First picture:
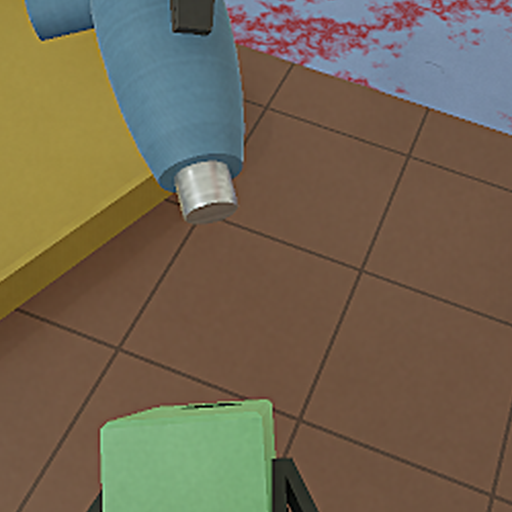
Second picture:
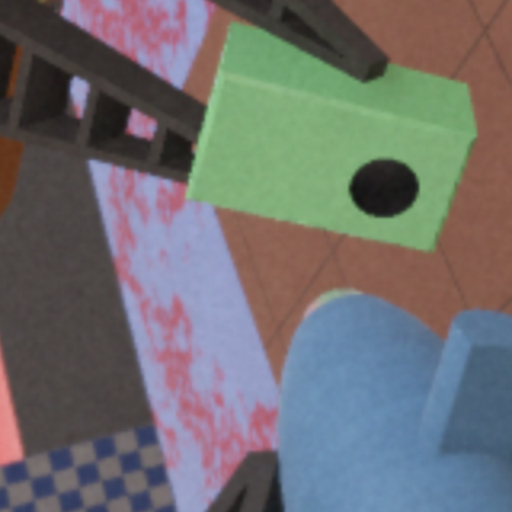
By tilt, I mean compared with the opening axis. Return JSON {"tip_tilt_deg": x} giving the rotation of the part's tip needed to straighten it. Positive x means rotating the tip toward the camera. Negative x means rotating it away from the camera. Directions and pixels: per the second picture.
{"tip_tilt_deg": 9}
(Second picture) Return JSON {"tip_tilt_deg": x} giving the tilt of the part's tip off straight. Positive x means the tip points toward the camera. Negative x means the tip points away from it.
{"tip_tilt_deg": -9}
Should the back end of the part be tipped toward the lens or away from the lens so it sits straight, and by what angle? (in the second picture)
Away from the lens, 9°
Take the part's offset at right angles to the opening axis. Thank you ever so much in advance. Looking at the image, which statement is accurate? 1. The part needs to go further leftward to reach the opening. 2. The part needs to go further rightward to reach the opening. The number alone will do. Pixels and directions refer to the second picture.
2
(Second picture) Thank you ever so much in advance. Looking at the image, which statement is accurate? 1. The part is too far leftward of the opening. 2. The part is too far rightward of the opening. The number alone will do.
1
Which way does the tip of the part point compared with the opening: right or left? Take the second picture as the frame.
Left
